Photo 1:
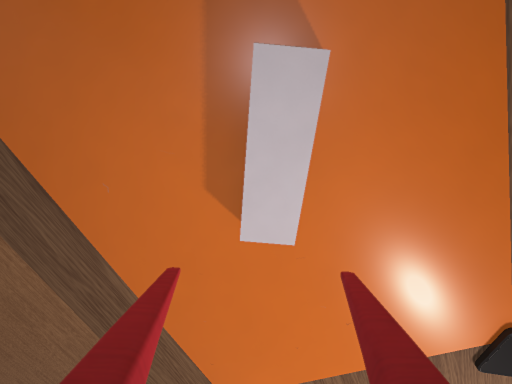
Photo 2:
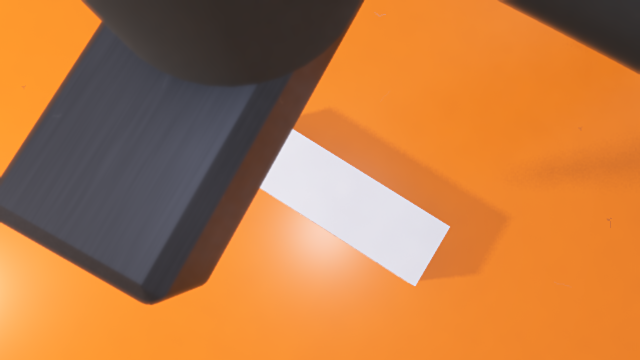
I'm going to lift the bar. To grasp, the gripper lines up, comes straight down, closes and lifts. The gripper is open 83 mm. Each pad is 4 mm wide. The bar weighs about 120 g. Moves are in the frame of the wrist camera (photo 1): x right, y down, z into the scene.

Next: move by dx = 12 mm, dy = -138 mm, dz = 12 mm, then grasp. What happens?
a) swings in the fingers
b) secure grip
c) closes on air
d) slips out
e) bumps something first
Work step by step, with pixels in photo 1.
Open fingertips: (207, 20) and (355, 21)
Their height above the table: 12 mm
Way in: clear.
Between the pads: nothing. They close 9 mm to the side of it.
Answer: c
